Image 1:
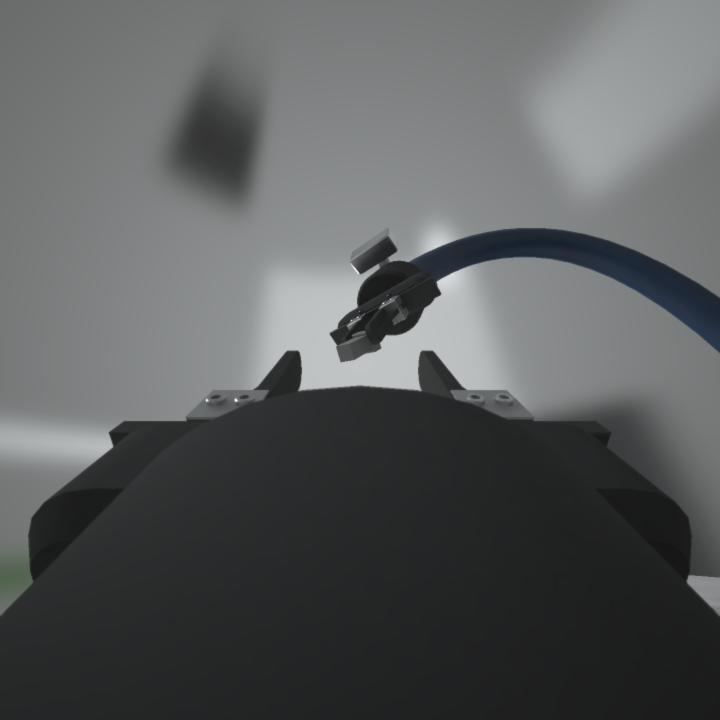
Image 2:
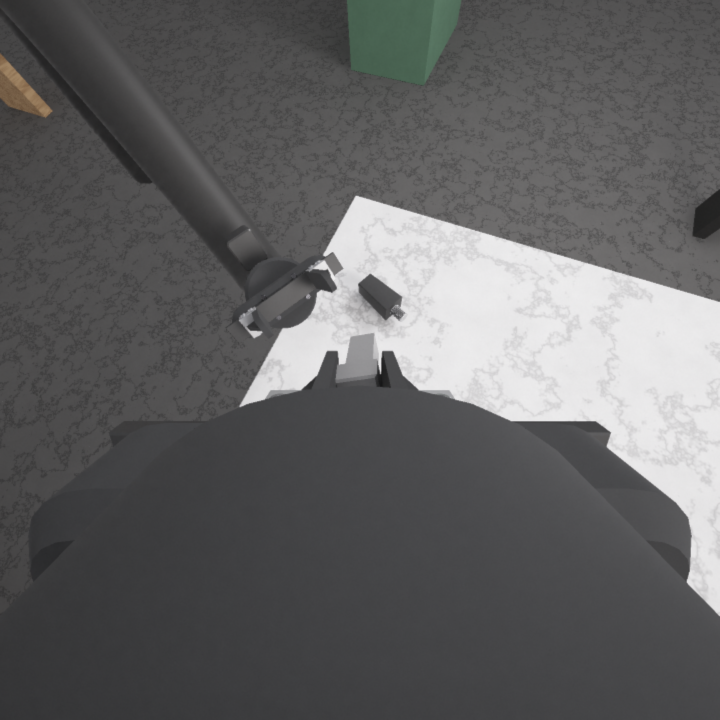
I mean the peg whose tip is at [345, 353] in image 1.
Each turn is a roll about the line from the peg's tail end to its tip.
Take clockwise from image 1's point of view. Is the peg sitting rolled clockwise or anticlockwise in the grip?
Clockwise
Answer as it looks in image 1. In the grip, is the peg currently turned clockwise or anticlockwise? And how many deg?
Clockwise, 12.5°
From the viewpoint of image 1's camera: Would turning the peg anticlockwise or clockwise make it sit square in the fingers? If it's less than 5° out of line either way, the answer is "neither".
Anticlockwise
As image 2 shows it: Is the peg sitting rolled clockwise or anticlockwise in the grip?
Anticlockwise
